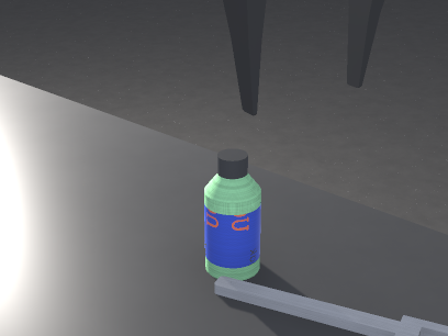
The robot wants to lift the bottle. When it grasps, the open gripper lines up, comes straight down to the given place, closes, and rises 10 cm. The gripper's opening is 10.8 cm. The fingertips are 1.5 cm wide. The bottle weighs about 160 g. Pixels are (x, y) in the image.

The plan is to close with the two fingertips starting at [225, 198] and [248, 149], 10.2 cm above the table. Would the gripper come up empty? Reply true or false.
false
